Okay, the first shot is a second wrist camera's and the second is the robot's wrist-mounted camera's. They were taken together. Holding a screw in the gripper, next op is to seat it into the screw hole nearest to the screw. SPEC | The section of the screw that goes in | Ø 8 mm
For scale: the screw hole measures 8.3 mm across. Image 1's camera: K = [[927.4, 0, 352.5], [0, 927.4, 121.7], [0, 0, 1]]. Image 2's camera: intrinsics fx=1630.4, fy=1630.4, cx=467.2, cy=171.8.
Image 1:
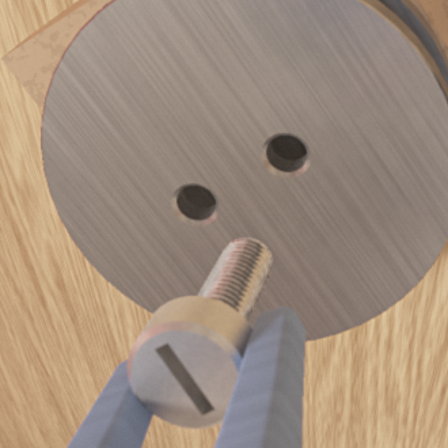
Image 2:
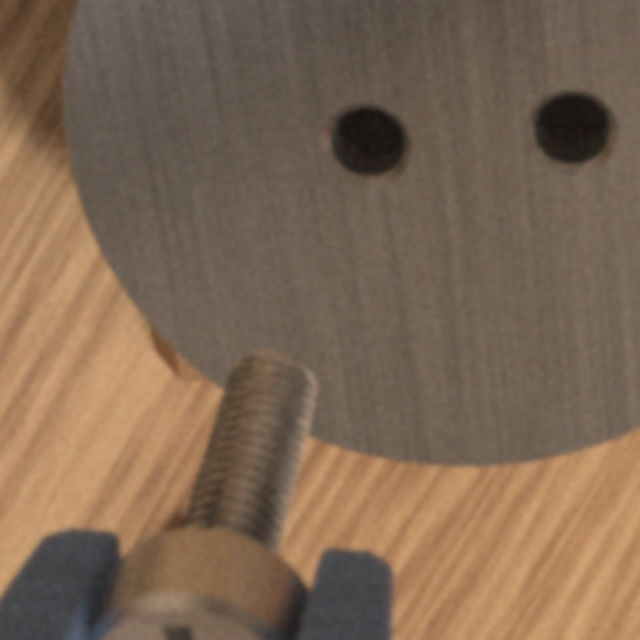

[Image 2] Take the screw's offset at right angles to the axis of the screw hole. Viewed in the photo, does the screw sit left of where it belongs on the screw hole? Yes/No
Yes
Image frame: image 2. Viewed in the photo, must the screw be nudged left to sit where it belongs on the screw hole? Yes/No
No
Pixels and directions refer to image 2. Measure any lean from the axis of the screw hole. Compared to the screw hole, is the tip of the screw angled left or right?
Left.
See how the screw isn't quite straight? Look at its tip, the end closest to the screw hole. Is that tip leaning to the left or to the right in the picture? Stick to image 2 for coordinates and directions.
Left
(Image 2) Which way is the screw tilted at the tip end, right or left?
Left
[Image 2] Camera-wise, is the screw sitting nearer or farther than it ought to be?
farther
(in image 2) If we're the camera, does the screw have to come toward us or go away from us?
toward us
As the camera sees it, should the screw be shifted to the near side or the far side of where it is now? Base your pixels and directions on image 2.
the near side
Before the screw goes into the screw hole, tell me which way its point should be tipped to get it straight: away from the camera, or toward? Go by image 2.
Away
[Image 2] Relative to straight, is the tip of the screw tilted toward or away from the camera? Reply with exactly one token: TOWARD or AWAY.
TOWARD
